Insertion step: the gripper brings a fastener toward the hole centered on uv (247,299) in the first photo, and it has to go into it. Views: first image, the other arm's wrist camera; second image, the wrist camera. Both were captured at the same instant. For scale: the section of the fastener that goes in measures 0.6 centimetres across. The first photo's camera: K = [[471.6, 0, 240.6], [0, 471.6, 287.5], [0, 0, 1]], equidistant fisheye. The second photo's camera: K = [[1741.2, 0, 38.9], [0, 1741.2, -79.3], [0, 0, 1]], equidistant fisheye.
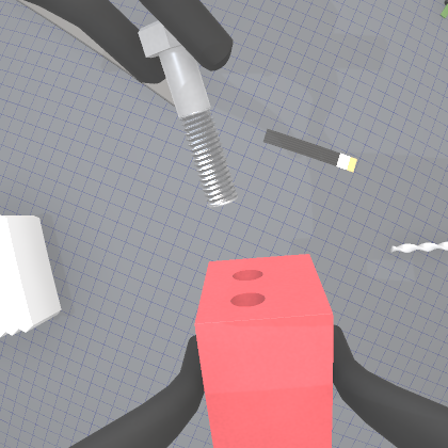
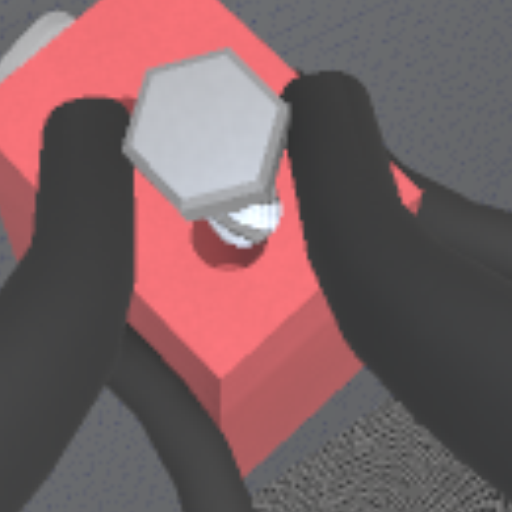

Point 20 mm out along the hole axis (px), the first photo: (239, 204)

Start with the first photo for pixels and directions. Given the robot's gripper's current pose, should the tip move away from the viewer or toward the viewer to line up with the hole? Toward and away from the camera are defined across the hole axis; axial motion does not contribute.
Away

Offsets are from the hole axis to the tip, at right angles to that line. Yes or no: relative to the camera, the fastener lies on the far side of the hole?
No
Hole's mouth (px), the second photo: (229, 234)
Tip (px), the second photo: (245, 210)

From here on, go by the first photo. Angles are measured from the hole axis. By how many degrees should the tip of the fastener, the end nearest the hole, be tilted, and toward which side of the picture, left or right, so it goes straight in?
11.2° to the left

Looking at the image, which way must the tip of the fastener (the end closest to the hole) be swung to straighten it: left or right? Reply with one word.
left
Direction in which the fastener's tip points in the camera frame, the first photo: [0.28, 0.86, 0.43]
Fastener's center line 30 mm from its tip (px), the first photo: (172, 42)

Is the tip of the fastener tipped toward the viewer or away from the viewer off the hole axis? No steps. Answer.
Away
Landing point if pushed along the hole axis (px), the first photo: (233, 310)
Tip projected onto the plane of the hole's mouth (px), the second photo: (242, 289)
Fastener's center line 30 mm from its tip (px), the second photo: (210, 138)
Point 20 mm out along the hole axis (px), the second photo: (229, 156)
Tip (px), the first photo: (223, 201)

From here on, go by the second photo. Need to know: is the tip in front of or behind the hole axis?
In front
